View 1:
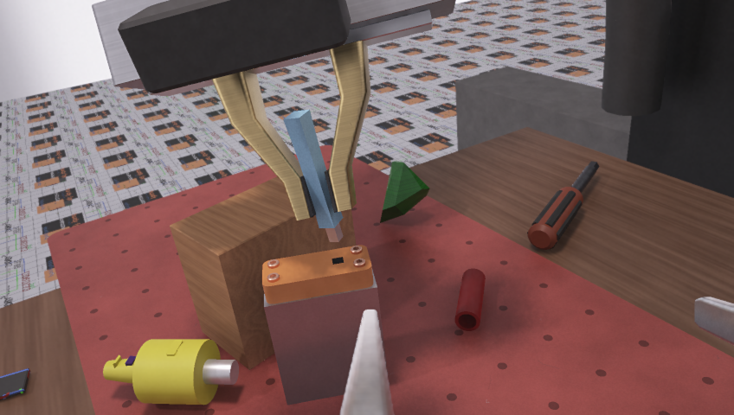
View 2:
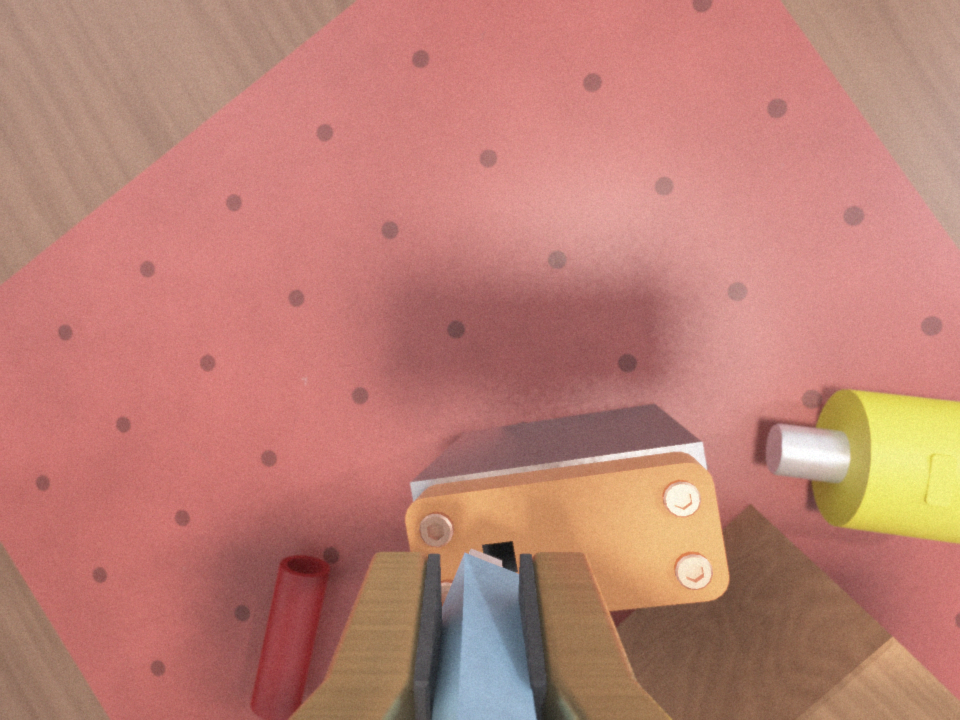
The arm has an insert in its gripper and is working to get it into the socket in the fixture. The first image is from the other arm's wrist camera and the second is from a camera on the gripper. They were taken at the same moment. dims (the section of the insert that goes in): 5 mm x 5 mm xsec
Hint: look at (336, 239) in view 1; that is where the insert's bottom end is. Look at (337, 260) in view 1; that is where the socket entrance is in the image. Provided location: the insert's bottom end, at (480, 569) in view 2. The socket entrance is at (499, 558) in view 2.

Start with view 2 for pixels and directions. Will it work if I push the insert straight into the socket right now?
No. Tilt the insert's tail end 8° left, pivoting on its leading end. Roll it 32° counterclockwise, as seen from its tail end. Move the insert 2.4 mm right and 2.6 mm away from the camera. Then guide it straight in.
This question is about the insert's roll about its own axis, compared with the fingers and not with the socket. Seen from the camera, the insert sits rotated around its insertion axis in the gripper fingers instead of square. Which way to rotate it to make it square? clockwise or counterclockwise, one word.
counterclockwise
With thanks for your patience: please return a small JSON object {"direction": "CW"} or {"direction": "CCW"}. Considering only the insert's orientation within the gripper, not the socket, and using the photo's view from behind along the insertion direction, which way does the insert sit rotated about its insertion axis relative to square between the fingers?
{"direction": "CW"}
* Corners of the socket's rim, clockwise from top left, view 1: (331, 258), (342, 256), (343, 262), (332, 264)
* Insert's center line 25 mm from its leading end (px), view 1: (321, 192)
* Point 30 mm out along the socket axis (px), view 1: (329, 206)
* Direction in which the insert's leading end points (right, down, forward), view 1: [0.25, 0.86, 0.44]
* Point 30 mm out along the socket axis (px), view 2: (473, 643)
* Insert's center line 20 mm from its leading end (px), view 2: (480, 634)
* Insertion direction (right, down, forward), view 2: [0.14, -0.04, 0.99]
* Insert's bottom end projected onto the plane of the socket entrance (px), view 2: (491, 539)
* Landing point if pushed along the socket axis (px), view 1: (340, 264)
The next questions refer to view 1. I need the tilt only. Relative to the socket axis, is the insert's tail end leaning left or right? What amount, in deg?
8° left
